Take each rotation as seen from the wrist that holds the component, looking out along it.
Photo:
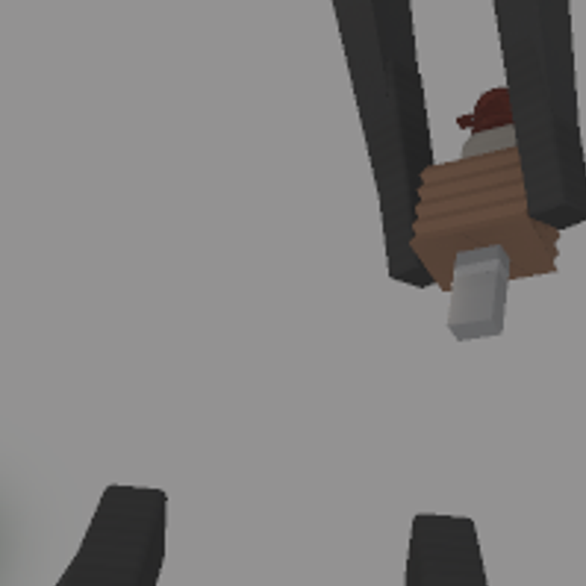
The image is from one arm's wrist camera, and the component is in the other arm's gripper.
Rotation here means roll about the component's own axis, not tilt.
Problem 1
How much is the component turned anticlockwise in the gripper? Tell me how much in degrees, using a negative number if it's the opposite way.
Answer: 14
